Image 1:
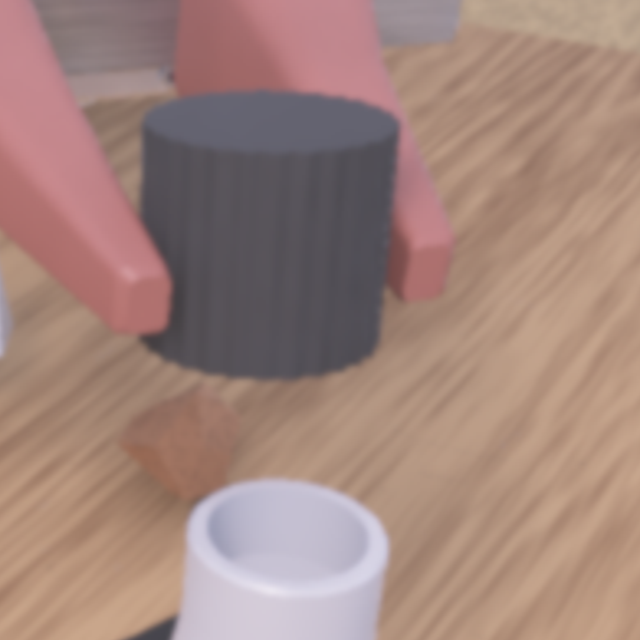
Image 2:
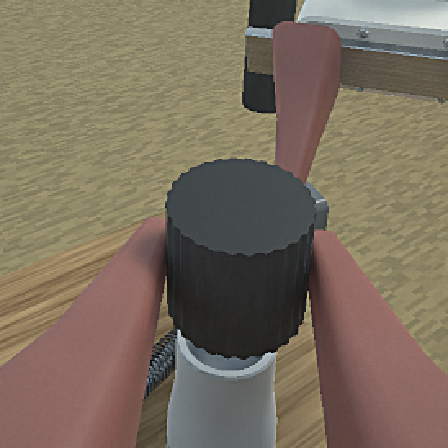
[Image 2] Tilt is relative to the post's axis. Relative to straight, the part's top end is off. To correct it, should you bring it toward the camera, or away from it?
away
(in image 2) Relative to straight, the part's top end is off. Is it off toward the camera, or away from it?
toward
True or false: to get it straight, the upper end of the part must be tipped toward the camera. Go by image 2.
False
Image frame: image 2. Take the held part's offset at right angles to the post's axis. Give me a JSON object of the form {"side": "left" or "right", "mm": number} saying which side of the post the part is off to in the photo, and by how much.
{"side": "right", "mm": 2}
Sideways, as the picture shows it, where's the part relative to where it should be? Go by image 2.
Too far right
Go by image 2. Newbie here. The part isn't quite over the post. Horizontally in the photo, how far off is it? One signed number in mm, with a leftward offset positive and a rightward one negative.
-2 mm
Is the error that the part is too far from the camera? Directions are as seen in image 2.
No
